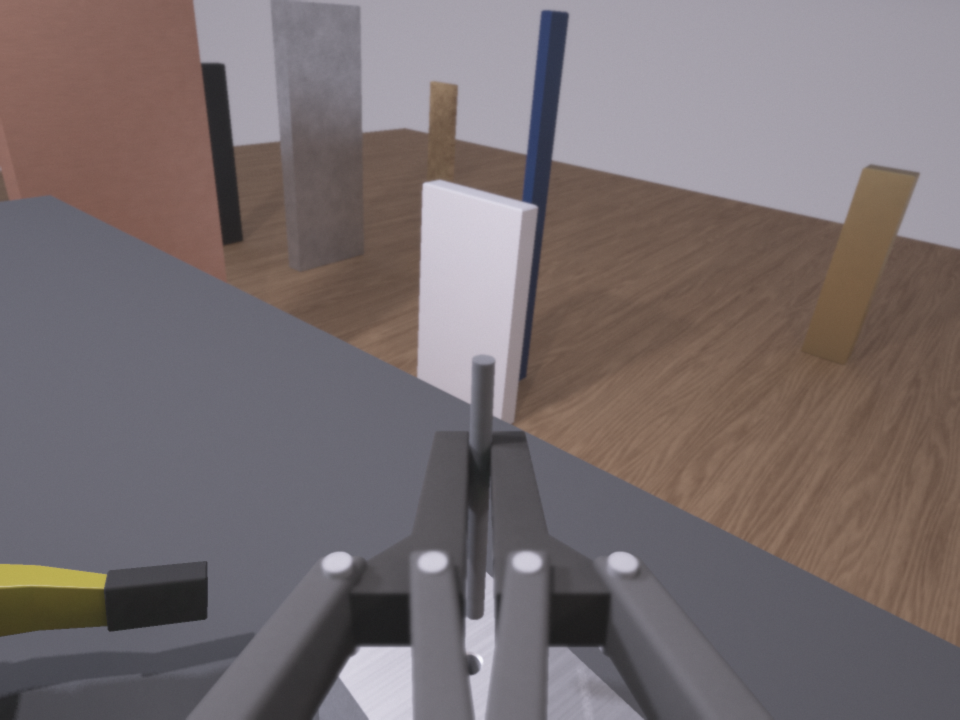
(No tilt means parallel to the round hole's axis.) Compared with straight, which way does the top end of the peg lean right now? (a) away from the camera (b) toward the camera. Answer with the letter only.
a

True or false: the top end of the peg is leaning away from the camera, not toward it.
True

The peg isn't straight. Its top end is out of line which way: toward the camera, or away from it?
away

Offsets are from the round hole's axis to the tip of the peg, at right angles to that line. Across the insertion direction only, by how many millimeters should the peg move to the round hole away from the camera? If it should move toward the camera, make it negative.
+1 mm

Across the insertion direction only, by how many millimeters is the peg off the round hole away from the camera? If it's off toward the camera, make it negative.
-1 mm

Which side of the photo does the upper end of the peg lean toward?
The left.

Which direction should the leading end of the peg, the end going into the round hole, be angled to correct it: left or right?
left
